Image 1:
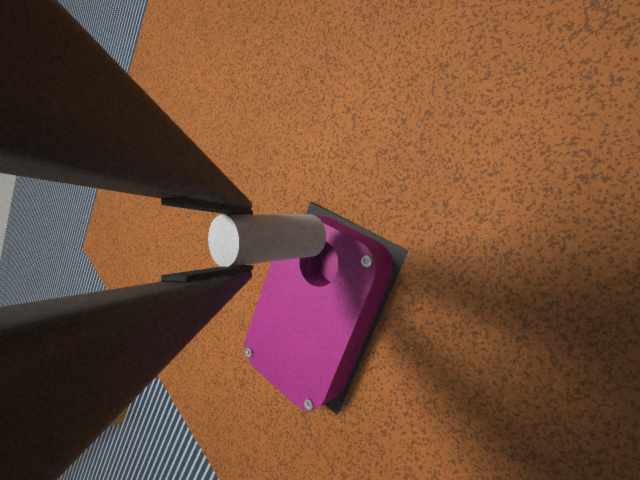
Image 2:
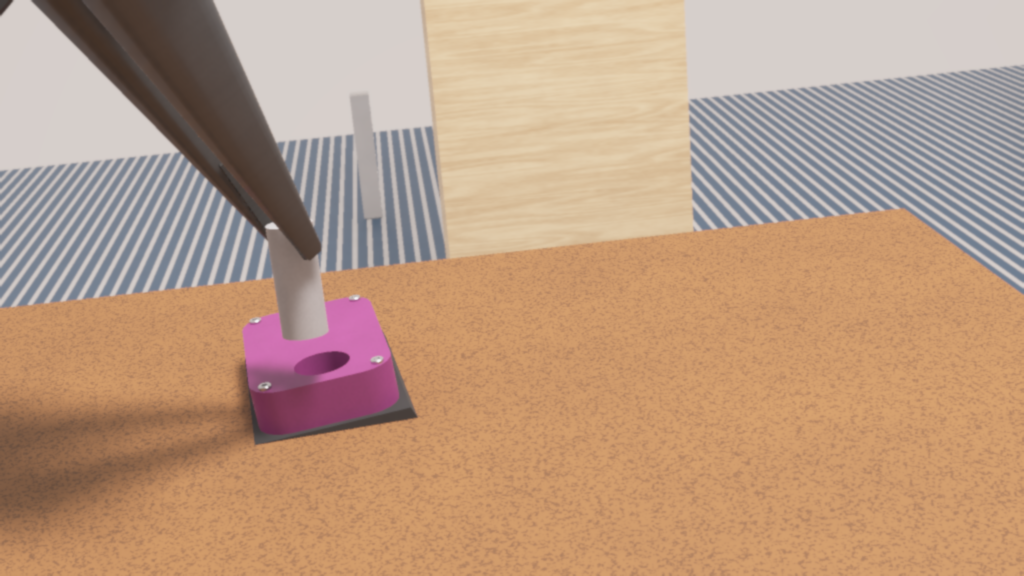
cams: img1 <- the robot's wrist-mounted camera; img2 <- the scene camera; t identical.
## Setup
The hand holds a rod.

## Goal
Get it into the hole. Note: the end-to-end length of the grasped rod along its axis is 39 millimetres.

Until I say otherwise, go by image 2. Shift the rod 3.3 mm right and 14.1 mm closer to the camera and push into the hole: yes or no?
No. That move goes the wrong way. Swing the rod's rear end 4 deg left and 5 deg closer to the camera, pivoting on its tip. Move the rod 3.3 mm right and 14.1 mm farther from the camera. Then guide it straight in.
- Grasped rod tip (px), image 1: (310, 235)
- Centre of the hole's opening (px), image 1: (318, 263)
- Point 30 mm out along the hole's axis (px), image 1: (270, 267)
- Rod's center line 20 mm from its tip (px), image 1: (269, 238)
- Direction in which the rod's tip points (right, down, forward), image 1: [0.66, -0.05, 0.75]
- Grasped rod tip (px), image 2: (305, 333)
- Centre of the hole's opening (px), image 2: (321, 363)
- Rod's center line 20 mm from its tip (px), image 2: (297, 277)
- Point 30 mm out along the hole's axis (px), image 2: (304, 285)
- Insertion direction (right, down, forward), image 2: [0.16, 0.92, 0.35]
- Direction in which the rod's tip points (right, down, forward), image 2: [0.10, 0.96, 0.25]
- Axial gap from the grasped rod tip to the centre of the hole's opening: 17.6 mm
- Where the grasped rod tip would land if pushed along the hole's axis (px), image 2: (316, 379)
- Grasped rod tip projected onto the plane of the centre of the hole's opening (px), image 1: (335, 236)
